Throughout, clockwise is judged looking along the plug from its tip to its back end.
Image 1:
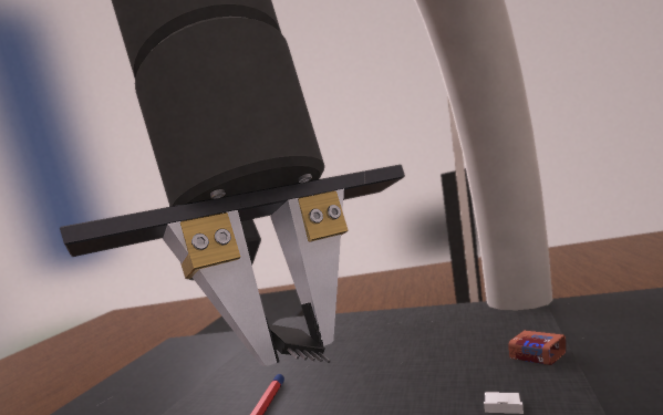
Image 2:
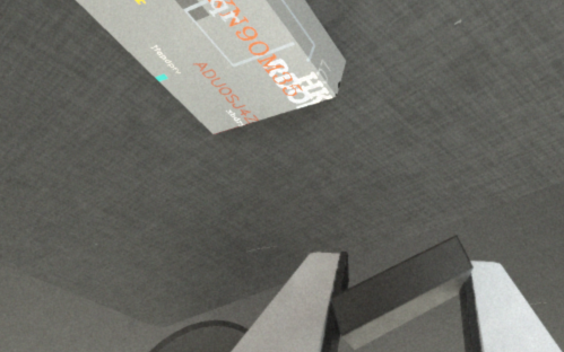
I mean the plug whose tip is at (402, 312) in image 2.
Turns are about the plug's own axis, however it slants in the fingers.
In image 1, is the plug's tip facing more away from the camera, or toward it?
Toward

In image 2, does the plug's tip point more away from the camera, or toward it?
Away

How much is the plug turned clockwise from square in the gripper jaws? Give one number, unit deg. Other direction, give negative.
+27

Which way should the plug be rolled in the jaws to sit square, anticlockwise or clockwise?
Anticlockwise
